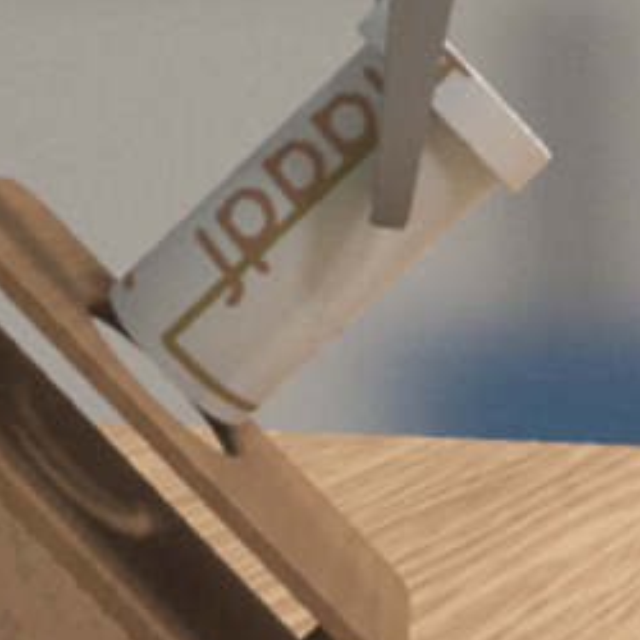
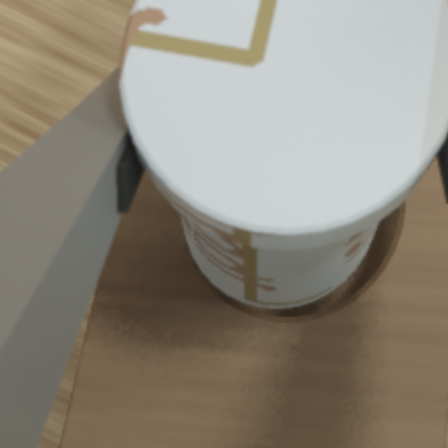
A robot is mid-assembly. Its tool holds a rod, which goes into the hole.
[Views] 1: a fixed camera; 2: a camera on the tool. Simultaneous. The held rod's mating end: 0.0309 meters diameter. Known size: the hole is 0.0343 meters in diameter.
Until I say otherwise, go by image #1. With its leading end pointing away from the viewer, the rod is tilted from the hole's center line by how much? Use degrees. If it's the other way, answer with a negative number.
3
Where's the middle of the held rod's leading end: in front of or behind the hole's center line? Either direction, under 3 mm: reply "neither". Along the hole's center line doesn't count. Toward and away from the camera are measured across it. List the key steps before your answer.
Image #1: leading end at [177, 354], hole at [166, 376]
Image #2: leading end at [281, 201], hole at [294, 198]
Let g be the gap along the axis, d the offset away from image #1's camera, and s the offset downward in image #1
s ≈ -1.3 mm
In image #1 it looks 3.7 mm out along the axis: 0.98 g + 0.2 d = 3.7
In image #2 it looks -2.0 mm across the axis (right is positive): -0.98 d + 0.22 s = -2.0
Solving: g = 3.4 mm, d = 1.7 mm
Final answer: neither
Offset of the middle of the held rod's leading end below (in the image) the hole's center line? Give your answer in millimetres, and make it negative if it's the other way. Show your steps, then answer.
Leading end at [177, 354], hole at [166, 376]
Gap along the axis ≈ 3.4 mm
Pushed straight in, it lands at [163, 368]
Its miss has a component of 7.7 px toward the top of the picture
Scale that way ≈ 6.11 px/mm
Offset = 7.7 / 6.11 = 1.3 mm
Final answer: -1.3
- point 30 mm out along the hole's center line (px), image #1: [298, 247]
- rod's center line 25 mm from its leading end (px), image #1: [287, 250]
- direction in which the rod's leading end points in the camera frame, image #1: [-0.72, 0.69, 0.07]
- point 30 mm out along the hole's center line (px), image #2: [288, 147]
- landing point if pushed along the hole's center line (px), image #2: [282, 206]
